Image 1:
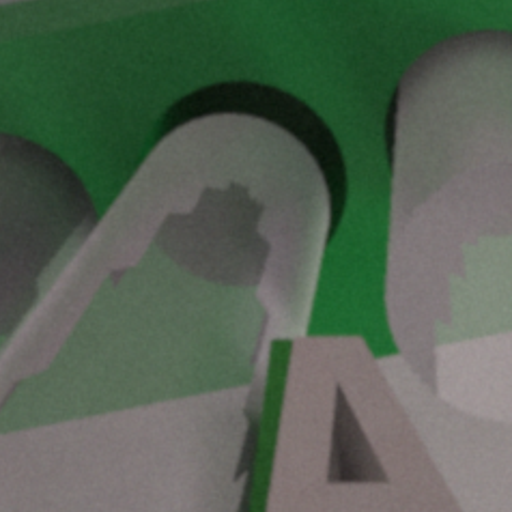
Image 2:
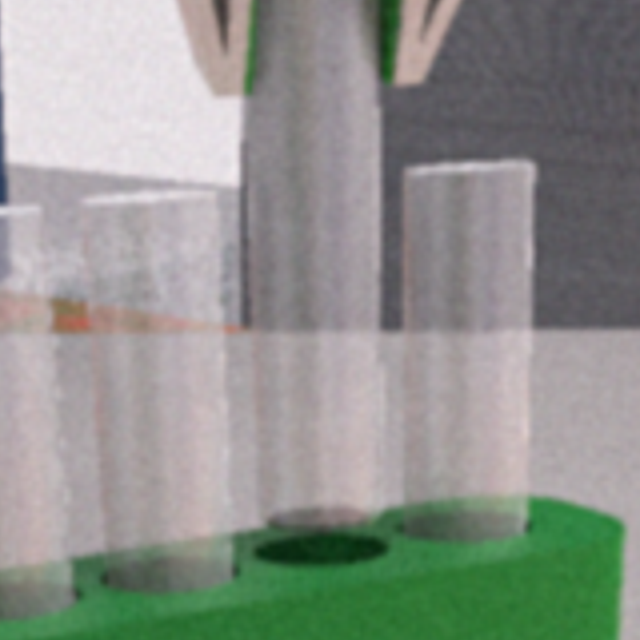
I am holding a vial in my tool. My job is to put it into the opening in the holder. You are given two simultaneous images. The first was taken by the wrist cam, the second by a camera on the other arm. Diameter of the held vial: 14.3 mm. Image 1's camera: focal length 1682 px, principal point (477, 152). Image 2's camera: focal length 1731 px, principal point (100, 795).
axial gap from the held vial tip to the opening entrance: 4 mm
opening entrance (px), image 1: (241, 184)
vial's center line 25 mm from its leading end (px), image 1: (188, 307)
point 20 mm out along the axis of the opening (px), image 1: (209, 256)

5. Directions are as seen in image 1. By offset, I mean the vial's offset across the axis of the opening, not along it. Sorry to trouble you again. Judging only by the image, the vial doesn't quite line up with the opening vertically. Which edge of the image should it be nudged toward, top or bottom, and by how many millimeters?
Top, 1 mm
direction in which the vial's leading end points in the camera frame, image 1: [-0.03, -0.21, 0.98]
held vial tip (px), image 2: (320, 519)
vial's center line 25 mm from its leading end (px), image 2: (315, 299)
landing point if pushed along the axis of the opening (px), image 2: (320, 551)

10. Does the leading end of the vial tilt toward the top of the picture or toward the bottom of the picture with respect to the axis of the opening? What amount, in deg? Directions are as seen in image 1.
0°
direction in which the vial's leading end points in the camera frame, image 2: [0.07, 0.92, 0.37]
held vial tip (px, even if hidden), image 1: (233, 206)
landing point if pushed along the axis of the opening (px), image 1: (238, 194)
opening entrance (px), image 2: (321, 549)
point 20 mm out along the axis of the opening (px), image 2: (317, 378)
